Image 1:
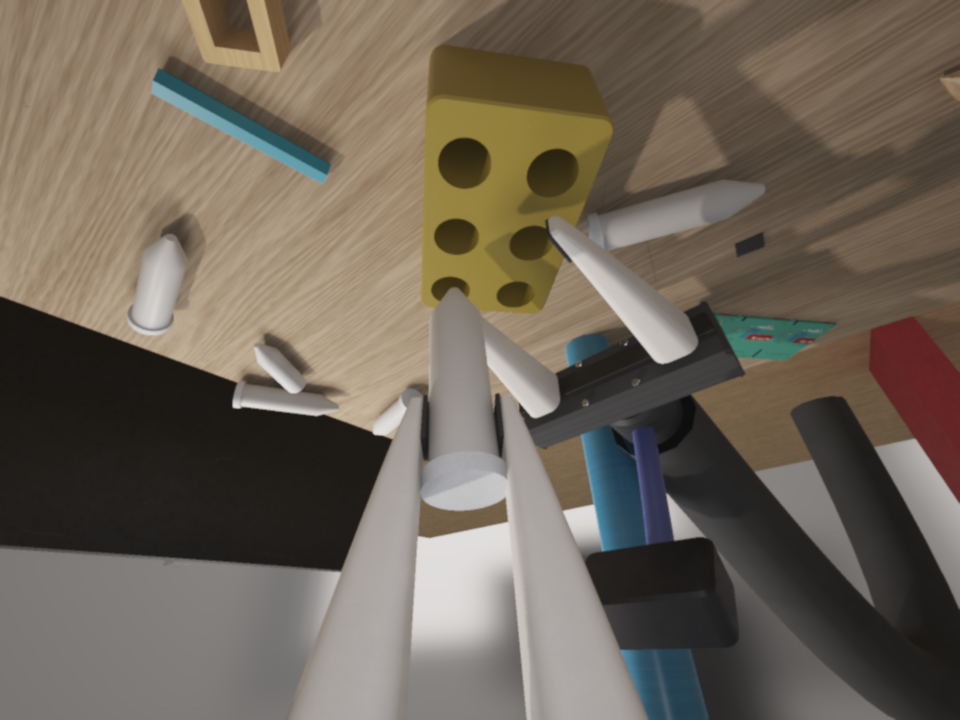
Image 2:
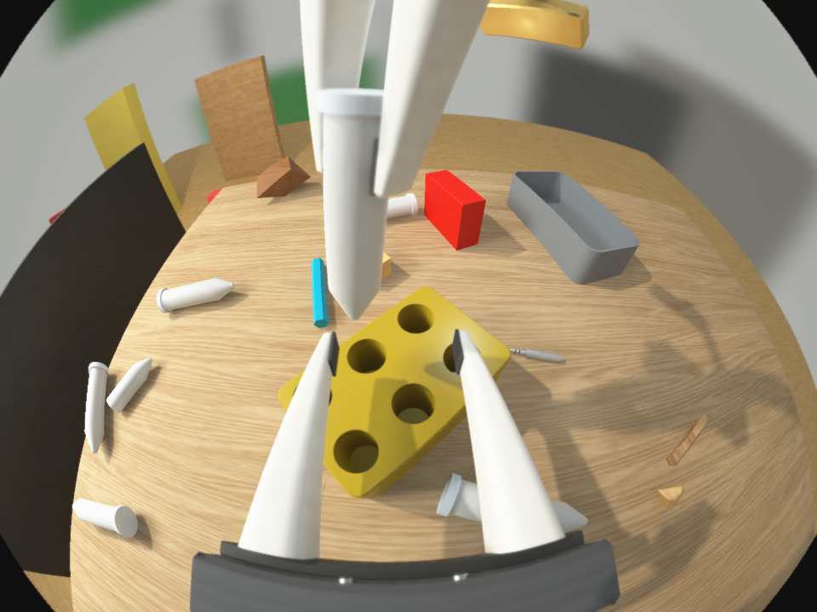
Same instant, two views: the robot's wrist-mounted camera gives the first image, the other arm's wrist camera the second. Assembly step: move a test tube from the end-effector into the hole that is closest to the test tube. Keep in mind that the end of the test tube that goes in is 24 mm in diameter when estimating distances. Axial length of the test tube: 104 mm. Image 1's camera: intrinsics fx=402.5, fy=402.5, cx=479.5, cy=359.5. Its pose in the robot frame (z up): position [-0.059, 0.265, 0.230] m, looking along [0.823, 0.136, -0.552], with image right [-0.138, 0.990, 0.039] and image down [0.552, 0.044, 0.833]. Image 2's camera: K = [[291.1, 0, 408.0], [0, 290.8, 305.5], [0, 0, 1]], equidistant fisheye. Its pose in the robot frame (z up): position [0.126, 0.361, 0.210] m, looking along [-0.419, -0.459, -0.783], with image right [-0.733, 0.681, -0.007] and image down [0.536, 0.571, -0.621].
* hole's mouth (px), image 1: [456, 237]
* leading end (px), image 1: [454, 292]
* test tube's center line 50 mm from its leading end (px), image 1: [458, 367]
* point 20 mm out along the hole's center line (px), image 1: [456, 263]
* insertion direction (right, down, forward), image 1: [-0.04, -0.83, 0.55]
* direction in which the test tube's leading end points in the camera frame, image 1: [-0.08, -0.73, 0.68]
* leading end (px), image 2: [354, 315]
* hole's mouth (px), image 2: [366, 355]
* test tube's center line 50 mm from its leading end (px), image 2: [355, 230]
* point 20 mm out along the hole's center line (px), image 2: [362, 338]
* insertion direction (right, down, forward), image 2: [0.01, 0.62, 0.78]
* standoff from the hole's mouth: 4.05 cm
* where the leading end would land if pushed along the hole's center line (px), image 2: [364, 354]
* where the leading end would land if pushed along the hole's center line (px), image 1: [454, 237]

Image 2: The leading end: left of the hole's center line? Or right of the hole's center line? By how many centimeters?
left, 0.08 cm

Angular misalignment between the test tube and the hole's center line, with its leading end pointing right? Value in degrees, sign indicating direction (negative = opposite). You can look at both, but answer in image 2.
-9

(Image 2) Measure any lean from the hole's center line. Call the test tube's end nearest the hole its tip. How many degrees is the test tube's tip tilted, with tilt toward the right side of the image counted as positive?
-9°

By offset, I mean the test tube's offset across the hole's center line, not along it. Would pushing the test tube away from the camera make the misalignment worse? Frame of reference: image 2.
Yes

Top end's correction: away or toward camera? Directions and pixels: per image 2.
toward

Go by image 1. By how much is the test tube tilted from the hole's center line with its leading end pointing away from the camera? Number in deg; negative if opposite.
10

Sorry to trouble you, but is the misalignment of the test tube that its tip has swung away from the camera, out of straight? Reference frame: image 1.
Yes

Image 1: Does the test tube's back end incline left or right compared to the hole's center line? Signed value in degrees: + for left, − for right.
-2
